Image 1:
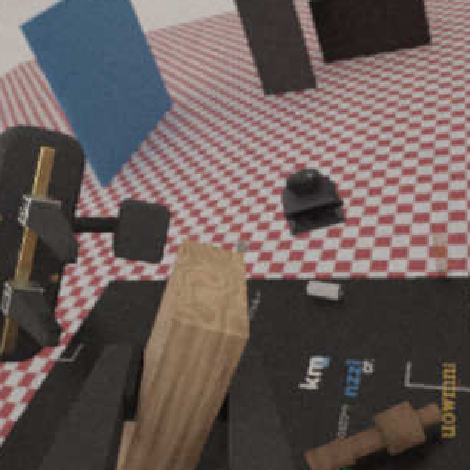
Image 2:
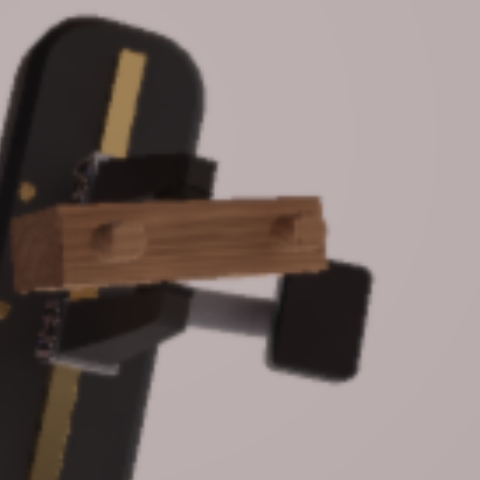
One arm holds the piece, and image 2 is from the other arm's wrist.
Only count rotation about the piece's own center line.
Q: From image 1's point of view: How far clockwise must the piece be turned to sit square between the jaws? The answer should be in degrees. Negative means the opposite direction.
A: -17
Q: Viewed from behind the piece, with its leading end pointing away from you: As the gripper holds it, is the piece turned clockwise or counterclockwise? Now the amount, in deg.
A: clockwise, 17°
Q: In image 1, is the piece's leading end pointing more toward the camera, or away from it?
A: away
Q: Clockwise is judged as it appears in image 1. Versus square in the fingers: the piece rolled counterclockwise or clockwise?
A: clockwise
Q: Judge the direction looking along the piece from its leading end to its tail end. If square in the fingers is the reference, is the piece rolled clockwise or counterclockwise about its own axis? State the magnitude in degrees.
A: counterclockwise, 17°
